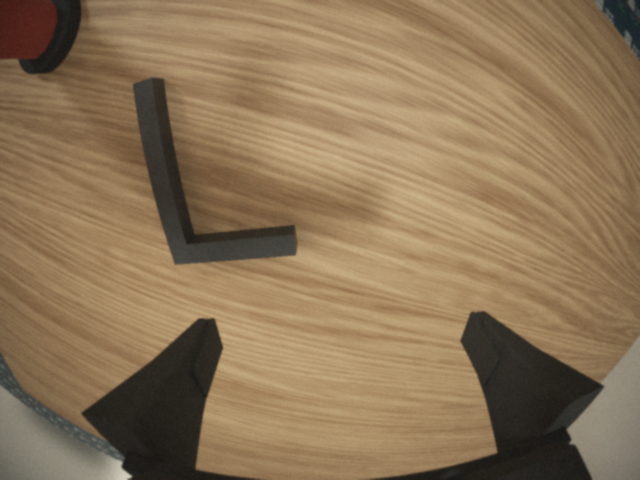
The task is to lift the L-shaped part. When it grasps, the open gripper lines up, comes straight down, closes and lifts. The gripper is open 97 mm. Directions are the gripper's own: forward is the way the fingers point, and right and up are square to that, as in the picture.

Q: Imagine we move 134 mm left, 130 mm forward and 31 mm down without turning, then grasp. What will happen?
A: A finger hits the L-shaped part on the way in.

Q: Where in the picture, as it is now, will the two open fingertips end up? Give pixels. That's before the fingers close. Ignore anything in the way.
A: [134, 249] and [227, 249]
